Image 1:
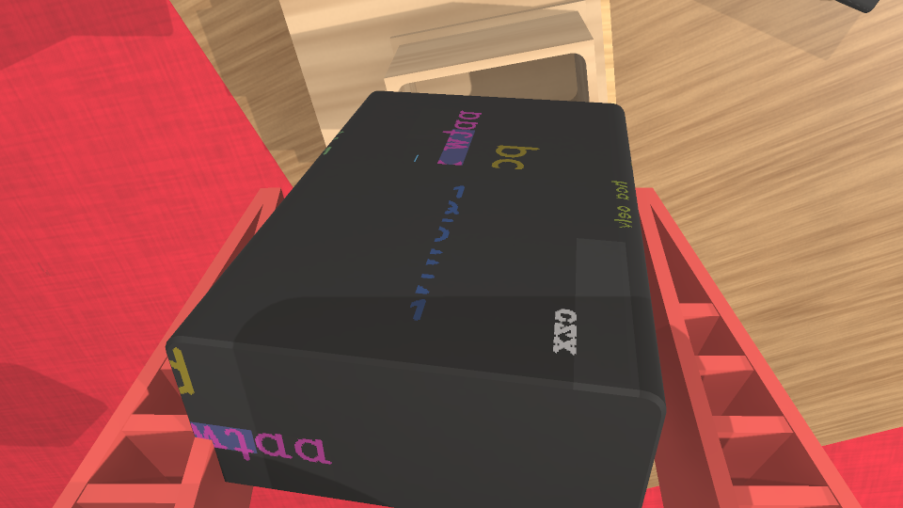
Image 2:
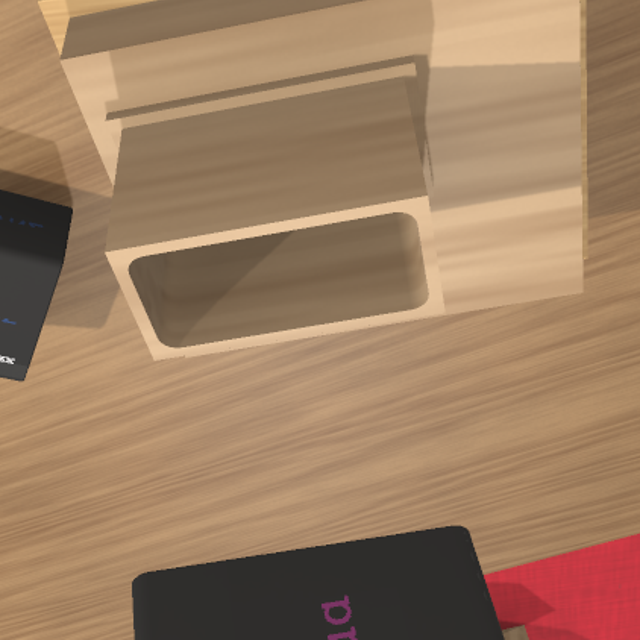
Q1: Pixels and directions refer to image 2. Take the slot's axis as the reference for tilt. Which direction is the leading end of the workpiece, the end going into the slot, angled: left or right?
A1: left
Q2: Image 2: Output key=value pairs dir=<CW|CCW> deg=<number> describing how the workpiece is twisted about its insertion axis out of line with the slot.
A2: dir=CW deg=11
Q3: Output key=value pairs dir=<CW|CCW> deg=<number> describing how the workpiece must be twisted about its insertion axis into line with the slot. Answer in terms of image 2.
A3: dir=CCW deg=11
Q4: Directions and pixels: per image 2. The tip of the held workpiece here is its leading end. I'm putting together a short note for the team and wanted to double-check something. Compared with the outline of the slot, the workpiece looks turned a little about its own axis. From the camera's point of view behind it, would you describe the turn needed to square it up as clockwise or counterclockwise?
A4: Counterclockwise
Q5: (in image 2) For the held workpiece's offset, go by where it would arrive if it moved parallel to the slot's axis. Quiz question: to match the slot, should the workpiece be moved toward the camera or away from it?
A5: Toward it
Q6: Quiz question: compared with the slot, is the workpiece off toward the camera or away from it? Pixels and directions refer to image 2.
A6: Away from it
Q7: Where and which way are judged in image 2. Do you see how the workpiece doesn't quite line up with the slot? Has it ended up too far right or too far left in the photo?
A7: It's ended up too far right.
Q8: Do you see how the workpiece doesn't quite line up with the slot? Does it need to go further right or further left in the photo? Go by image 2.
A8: It needs to go further left.
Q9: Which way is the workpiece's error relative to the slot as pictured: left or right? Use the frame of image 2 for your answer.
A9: Right
